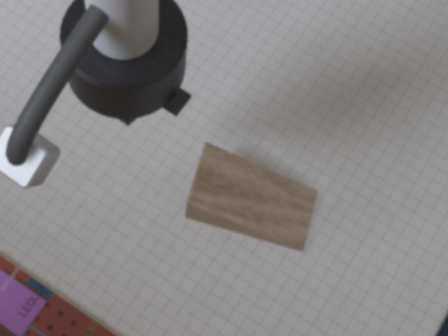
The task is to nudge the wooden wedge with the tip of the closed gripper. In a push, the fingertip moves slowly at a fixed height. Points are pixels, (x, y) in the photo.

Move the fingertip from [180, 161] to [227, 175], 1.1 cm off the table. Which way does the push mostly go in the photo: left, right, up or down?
right

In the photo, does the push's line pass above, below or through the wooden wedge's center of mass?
Above it

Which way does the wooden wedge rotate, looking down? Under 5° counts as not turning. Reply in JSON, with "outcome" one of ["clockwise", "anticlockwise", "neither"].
{"outcome": "clockwise"}
